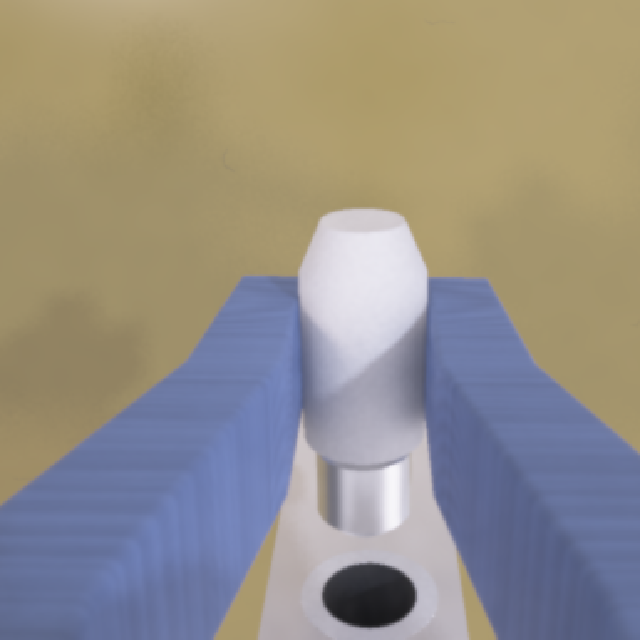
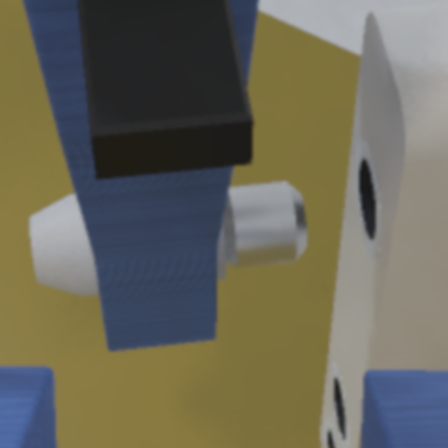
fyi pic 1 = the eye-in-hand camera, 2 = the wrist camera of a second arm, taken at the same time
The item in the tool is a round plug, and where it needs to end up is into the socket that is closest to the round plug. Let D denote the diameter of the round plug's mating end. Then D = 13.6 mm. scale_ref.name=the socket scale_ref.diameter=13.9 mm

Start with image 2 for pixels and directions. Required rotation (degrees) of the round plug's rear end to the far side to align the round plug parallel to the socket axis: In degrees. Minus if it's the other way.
1.4

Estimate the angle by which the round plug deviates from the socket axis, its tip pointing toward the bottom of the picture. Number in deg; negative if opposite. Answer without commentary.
0.4

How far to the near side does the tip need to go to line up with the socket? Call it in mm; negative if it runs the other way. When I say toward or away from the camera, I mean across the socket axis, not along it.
1.7

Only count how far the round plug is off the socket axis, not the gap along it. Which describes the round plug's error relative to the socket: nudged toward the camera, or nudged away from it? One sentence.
It's nudged away from the camera.

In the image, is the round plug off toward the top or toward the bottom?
Bottom

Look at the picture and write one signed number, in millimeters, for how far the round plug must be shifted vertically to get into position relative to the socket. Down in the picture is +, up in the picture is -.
-2.3 mm
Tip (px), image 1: (364, 516)
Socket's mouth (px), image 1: (369, 593)
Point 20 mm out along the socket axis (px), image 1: (370, 472)
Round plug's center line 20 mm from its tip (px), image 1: (363, 392)
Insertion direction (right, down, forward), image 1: [-0.01, 0.96, 0.28]
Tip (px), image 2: (301, 220)
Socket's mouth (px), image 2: (367, 199)
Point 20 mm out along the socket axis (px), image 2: (248, 212)
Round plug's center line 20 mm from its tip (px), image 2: (182, 233)
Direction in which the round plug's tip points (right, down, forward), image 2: [0.99, -0.11, 0.09]
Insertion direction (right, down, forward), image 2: [0.99, -0.12, 0.06]
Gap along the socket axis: 11.2 mm
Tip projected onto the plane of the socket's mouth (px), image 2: (367, 213)
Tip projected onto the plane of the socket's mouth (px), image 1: (364, 581)

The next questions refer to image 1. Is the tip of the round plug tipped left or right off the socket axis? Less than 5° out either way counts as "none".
none
